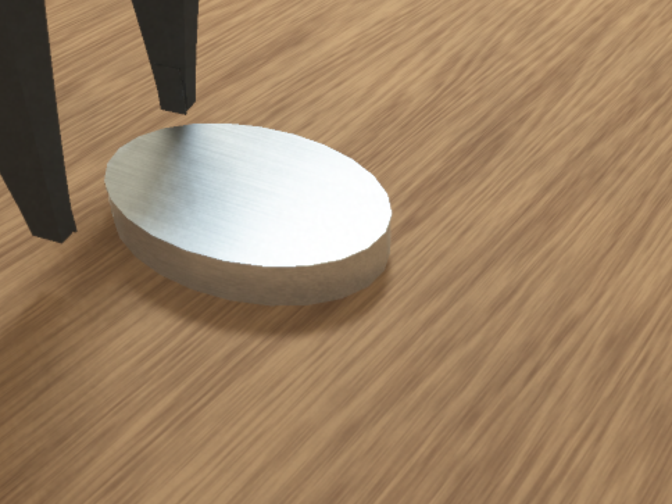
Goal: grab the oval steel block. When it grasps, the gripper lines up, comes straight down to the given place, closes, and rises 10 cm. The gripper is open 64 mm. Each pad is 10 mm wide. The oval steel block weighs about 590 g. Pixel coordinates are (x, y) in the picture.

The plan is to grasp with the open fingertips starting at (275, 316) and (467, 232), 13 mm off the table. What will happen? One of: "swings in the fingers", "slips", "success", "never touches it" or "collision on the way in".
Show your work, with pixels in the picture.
Way in: clear.
Between the pads: nothing. They close 3 mm to the side of it.
Answer: never touches it
